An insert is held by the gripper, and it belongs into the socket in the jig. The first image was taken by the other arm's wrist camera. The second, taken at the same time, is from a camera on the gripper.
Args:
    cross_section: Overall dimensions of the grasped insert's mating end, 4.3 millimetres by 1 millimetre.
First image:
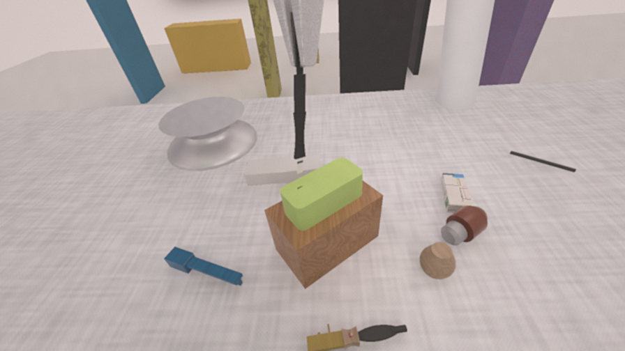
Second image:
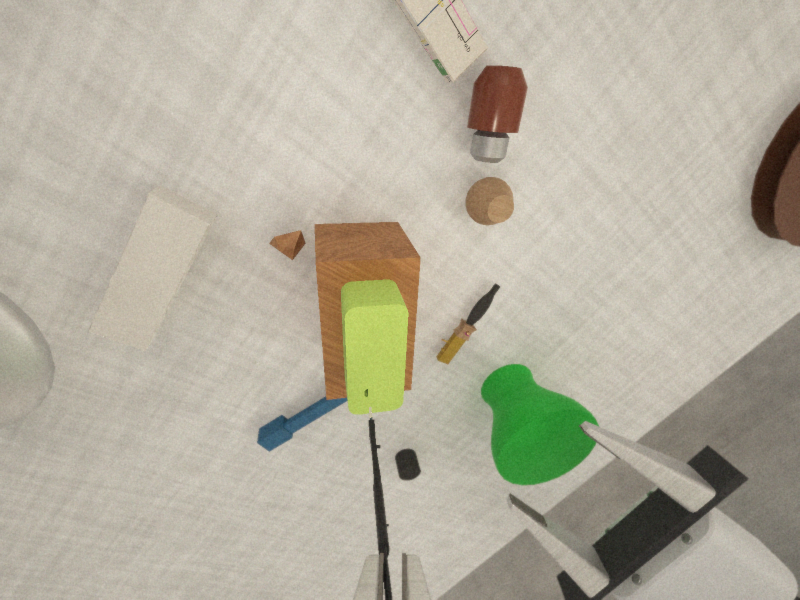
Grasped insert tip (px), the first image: [299, 172]
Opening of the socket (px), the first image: [299, 187]
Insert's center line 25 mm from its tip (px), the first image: [299, 136]
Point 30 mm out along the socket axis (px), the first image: [293, 150]
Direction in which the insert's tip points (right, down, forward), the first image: [-0.04, 0.86, 0.52]
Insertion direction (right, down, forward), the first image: [0.06, 0.75, 0.65]
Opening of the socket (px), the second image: [366, 393]
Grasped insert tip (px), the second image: [370, 410]
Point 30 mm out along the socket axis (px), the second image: [376, 449]
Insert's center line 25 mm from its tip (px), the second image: [374, 453]
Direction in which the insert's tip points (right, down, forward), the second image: [-0.13, -0.32, 0.94]
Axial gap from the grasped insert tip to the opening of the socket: 12.1 mm
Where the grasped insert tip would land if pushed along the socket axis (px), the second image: [366, 390]
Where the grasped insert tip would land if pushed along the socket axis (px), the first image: [301, 186]

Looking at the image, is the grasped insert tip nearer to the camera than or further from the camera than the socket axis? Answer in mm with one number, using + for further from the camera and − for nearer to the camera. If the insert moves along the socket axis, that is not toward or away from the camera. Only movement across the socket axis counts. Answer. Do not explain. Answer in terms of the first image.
0.8

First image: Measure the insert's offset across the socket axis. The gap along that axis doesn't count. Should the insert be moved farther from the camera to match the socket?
No

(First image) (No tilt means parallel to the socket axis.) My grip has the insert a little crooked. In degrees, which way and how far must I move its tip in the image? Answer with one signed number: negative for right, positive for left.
-7°

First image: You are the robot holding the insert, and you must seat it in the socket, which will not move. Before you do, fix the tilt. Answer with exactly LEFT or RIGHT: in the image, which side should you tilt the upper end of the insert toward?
LEFT

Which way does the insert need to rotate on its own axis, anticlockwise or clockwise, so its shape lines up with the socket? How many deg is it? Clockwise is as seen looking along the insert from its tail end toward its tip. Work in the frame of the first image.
Unclear from this view: probably between 17 deg clockwise and 11 deg anticlockwise. A closer look or another angle would help.

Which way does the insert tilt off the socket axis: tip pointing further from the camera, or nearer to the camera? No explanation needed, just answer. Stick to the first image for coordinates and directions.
Nearer

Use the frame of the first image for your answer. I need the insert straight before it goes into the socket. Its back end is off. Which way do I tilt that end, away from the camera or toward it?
Toward the camera.
